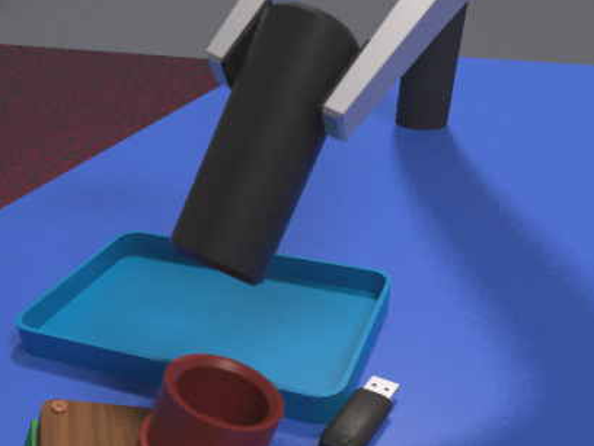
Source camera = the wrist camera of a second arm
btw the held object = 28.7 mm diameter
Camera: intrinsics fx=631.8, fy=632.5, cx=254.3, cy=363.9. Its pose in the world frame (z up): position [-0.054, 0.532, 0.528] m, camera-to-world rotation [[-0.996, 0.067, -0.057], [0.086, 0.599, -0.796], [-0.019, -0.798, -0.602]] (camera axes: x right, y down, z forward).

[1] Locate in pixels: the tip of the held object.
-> (213, 268)

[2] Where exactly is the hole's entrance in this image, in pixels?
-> (225, 389)

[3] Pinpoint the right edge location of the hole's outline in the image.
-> (271, 405)

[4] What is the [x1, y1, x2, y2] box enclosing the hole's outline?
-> [178, 361, 271, 421]

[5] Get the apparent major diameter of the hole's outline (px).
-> 98

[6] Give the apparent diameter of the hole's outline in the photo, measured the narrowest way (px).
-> 53

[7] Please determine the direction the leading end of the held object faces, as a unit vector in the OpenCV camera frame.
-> [-0.40, 0.91, 0.11]

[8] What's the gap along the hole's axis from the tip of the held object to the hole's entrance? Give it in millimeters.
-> 31.7 mm

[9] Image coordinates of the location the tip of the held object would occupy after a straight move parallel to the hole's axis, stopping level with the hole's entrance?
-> (183, 360)

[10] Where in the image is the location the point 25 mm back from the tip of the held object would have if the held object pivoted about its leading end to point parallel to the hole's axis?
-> (241, 184)

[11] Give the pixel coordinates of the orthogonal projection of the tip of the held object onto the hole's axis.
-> (260, 297)

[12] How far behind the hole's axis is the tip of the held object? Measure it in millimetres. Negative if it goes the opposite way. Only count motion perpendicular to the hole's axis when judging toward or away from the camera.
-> 7.9

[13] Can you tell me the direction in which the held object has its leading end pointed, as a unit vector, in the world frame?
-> [0.46, 0.42, -0.79]

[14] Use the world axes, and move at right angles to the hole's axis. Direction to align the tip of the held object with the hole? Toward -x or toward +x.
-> -x

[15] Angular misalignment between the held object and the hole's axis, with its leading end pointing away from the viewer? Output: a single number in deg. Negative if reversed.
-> -22.8

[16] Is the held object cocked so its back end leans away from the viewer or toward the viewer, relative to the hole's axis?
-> Away

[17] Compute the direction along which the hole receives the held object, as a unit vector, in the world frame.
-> [0.35, 0.06, -0.94]

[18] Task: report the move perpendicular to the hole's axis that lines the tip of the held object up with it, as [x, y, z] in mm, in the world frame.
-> [-12.2, 11.0, -3.8]

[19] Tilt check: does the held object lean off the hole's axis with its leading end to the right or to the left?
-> Left
